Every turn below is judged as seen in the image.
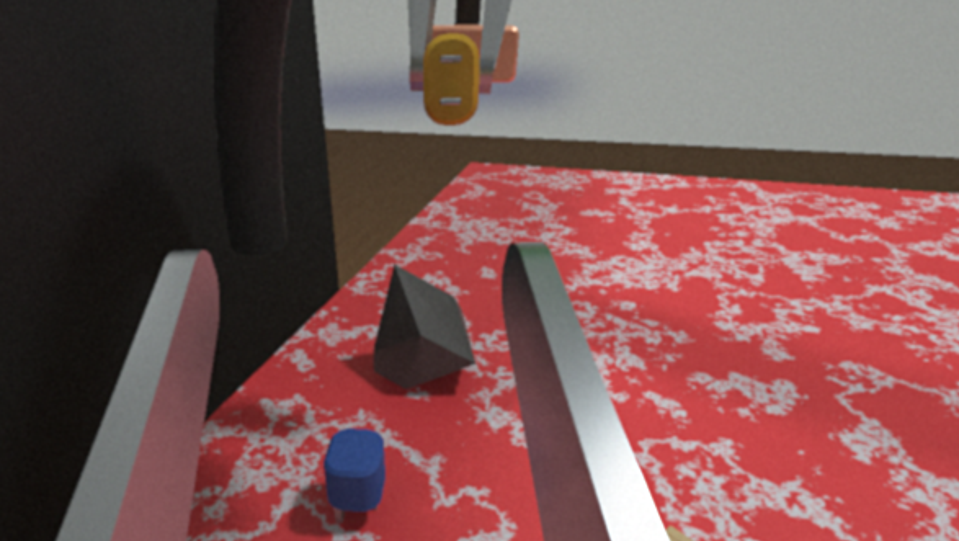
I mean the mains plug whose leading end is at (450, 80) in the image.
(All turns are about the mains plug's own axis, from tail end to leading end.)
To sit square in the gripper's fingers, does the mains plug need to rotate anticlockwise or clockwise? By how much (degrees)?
Clockwise, 4°
